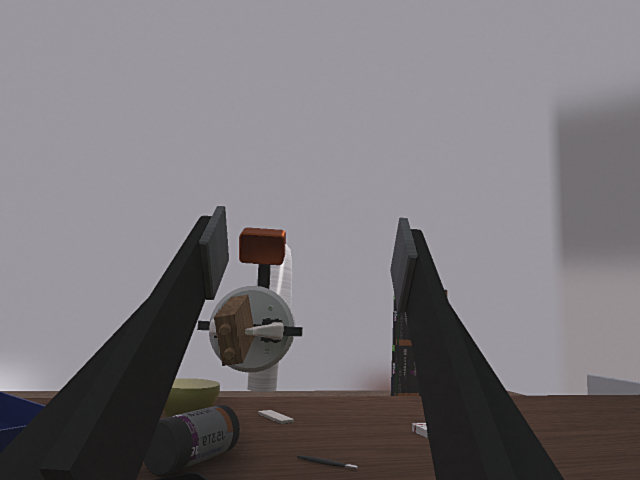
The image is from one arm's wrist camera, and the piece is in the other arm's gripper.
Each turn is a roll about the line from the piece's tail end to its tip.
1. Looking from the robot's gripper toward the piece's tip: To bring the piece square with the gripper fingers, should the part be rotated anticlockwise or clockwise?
anticlockwise
